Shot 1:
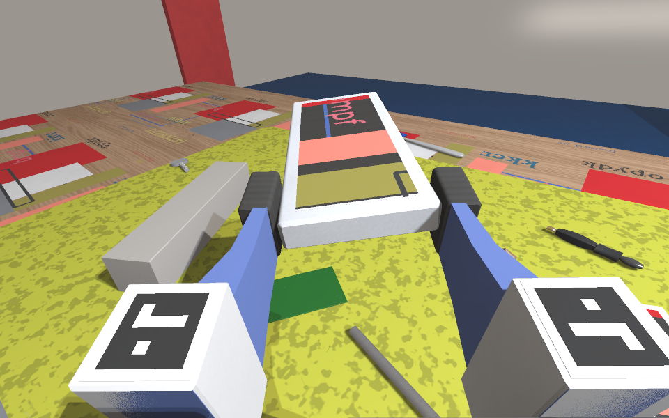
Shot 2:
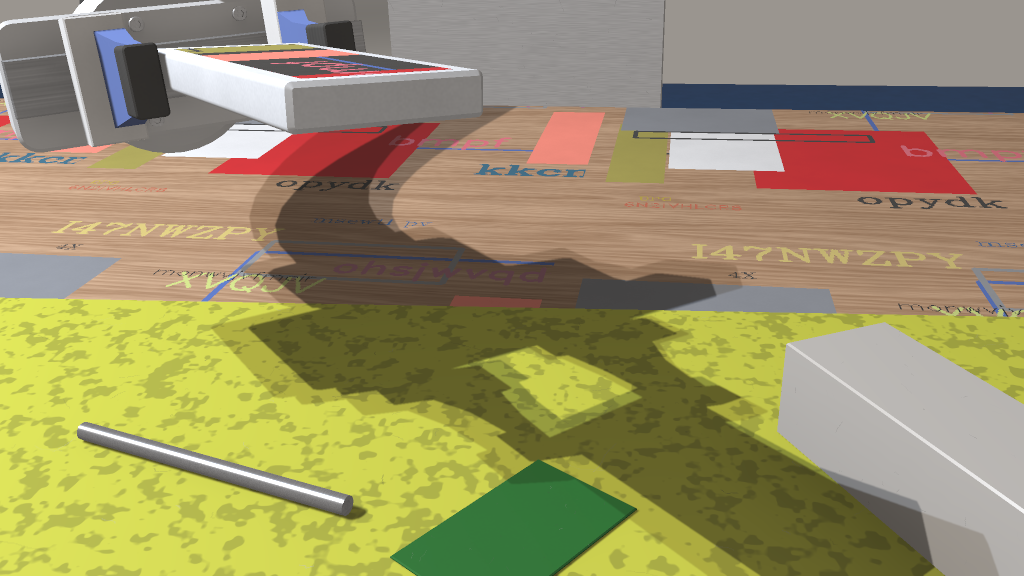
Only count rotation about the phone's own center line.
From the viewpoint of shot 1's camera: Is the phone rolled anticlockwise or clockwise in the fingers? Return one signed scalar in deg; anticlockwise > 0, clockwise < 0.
5
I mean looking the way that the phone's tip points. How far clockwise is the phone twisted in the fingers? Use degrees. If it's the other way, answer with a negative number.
-5
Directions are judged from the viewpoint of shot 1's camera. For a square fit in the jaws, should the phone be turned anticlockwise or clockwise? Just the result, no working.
Clockwise
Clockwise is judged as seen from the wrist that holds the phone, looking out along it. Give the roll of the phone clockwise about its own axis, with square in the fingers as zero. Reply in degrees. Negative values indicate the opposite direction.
-5
